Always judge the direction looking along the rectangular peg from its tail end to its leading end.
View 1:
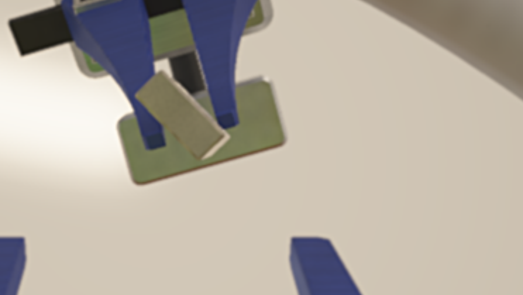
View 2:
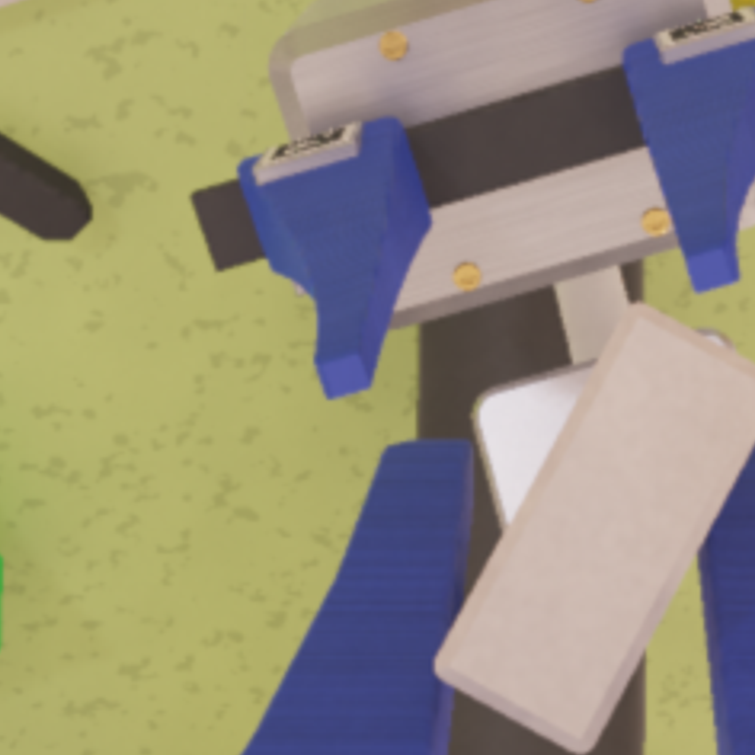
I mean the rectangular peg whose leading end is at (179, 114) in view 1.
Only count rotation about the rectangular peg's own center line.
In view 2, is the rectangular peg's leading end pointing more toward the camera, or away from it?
Away

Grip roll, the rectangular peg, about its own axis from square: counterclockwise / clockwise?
Clockwise

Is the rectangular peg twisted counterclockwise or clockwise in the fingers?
Clockwise
